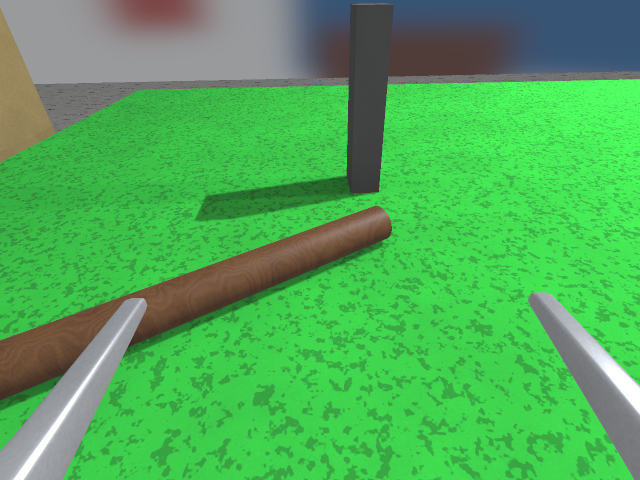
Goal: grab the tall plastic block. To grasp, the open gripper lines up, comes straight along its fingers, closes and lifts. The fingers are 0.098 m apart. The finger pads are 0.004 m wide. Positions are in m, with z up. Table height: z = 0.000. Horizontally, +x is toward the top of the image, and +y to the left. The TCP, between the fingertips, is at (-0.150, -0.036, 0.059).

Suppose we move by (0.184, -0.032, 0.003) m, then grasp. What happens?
It's held firmly, and lifts cleanly.
